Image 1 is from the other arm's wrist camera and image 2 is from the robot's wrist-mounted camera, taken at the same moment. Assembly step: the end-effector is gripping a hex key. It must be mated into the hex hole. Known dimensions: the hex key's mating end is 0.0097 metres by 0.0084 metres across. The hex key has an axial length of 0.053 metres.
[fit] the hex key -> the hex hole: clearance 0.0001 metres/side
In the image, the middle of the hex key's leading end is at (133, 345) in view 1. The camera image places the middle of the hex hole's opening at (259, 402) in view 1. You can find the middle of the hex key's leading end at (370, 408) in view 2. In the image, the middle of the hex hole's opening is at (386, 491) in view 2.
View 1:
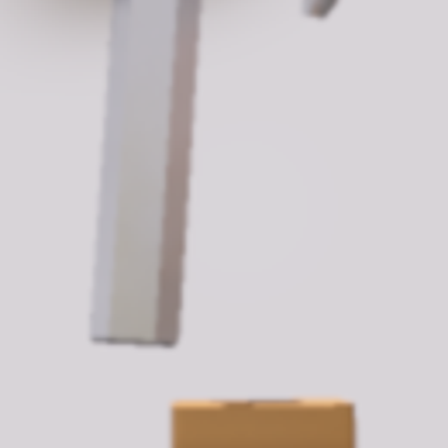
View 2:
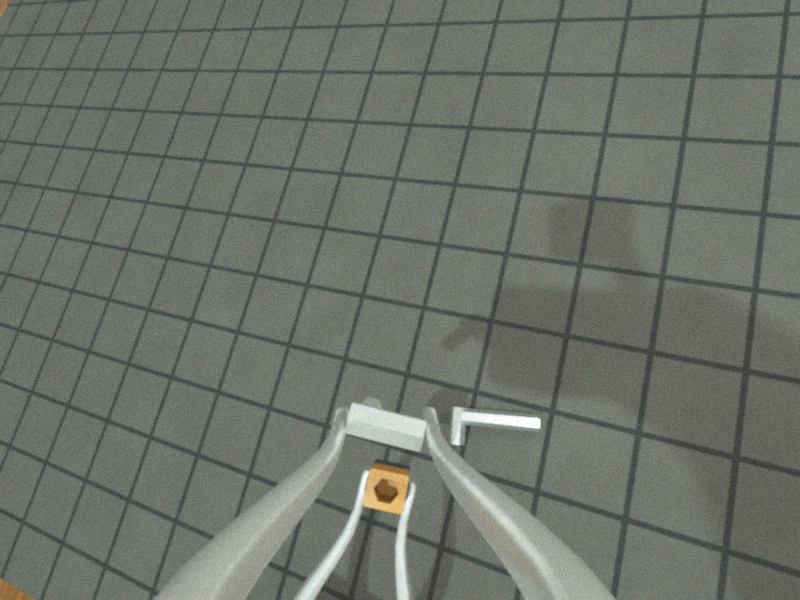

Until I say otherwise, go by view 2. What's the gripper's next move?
Swing the hex key's tail end 4° left, pivoting on its tip. Roll it 3° counterclockwise, as seen from its tail end. Move the hex key 5.7 mm right and 31.2 mm down in the image. Then guide it straight in.
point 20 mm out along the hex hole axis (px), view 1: (255, 176)
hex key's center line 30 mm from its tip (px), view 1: (152, 68)
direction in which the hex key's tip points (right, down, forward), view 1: [-0.06, 0.99, -0.09]
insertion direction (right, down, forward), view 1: [0.01, 1.00, -0.09]
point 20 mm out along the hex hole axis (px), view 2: (381, 504)
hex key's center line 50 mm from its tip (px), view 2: (365, 422)
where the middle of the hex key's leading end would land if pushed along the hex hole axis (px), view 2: (372, 408)
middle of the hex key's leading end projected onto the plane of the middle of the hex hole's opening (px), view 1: (134, 394)
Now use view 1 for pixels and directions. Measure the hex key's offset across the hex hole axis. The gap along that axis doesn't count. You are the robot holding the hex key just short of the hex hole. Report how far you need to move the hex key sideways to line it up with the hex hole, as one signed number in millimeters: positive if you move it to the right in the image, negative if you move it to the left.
+12.0 mm
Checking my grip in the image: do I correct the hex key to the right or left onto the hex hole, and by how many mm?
Right, 12.0 mm
